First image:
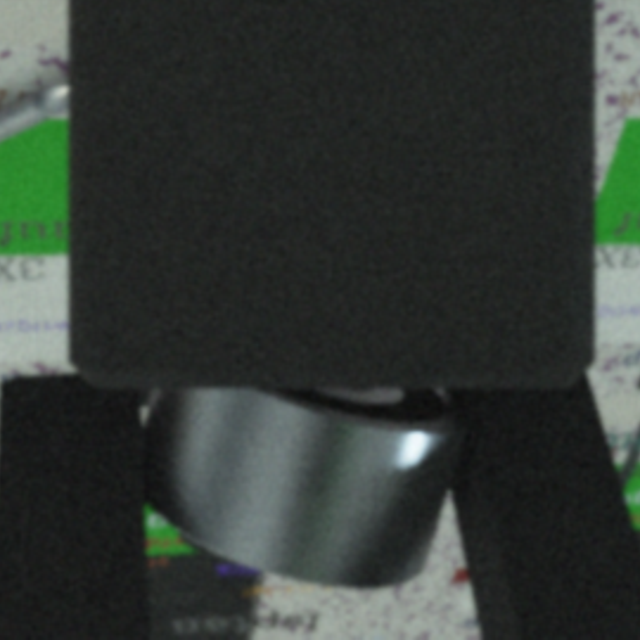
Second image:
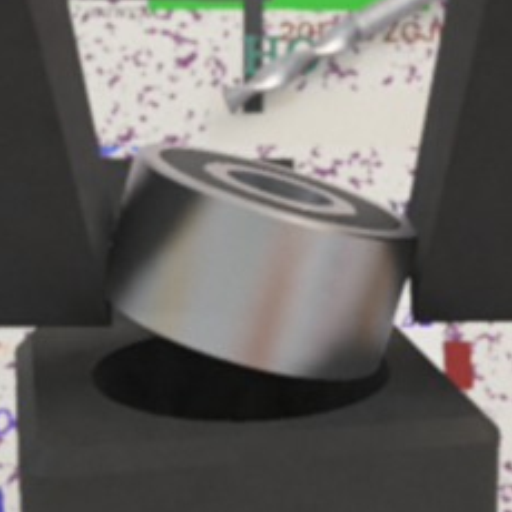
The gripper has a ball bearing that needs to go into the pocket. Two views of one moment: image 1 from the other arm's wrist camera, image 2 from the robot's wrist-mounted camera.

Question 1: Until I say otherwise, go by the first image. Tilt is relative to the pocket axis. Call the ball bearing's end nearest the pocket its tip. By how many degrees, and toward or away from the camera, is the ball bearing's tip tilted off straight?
2.2 degrees, away from the camera.
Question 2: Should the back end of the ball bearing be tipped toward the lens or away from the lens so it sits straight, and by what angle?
Away from the lens, 2.2°
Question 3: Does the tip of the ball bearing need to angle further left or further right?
Further left
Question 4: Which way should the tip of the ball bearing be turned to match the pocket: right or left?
Left
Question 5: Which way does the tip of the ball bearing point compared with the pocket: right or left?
Right
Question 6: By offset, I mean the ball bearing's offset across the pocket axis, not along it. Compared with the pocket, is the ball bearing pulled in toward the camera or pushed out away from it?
Pushed out
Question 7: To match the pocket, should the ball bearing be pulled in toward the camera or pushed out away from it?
Pulled in
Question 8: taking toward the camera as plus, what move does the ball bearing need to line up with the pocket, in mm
+2.0 mm
